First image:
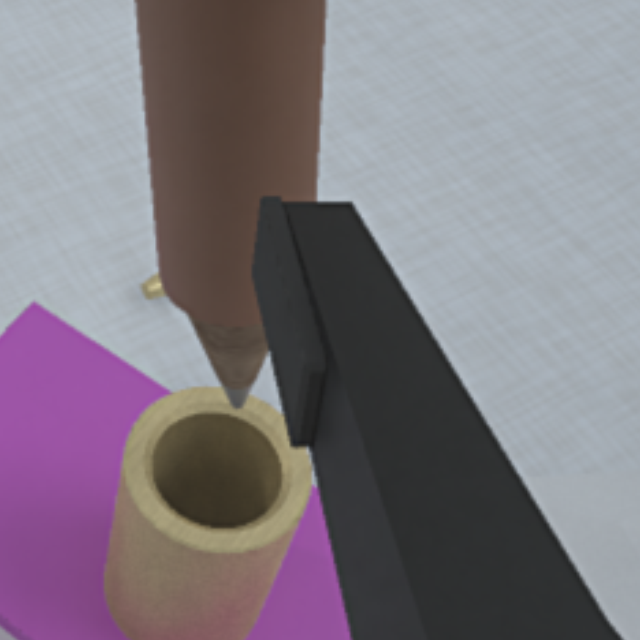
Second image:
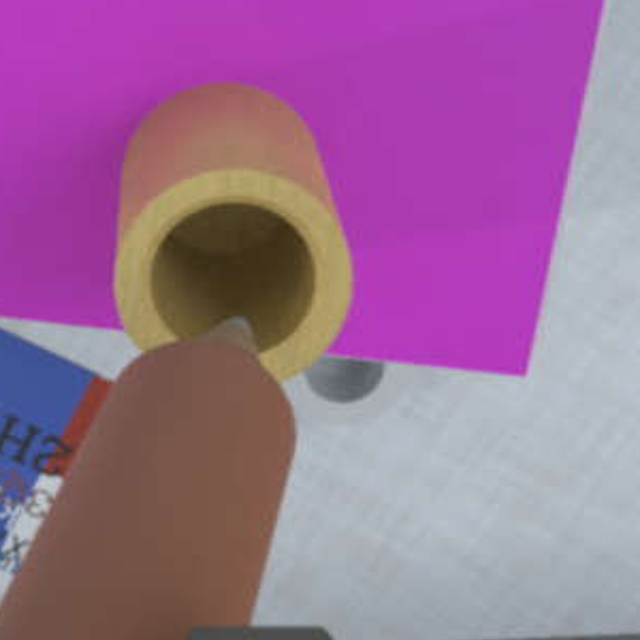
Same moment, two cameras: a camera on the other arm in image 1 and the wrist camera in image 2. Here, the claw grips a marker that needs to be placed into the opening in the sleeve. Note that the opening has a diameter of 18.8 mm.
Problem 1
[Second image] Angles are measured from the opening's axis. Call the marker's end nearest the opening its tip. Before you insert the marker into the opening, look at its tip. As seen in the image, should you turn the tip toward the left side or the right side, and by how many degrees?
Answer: The left side, 10 degrees
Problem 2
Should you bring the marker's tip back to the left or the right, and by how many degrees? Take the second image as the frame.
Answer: The left, 10°
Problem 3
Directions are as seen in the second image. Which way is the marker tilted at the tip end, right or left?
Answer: Right
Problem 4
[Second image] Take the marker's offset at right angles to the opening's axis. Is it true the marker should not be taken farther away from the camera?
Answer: No
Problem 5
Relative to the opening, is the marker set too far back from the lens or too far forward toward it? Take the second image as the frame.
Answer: Too far forward toward the lens, 1 mm.
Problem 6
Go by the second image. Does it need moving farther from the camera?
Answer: Yes.
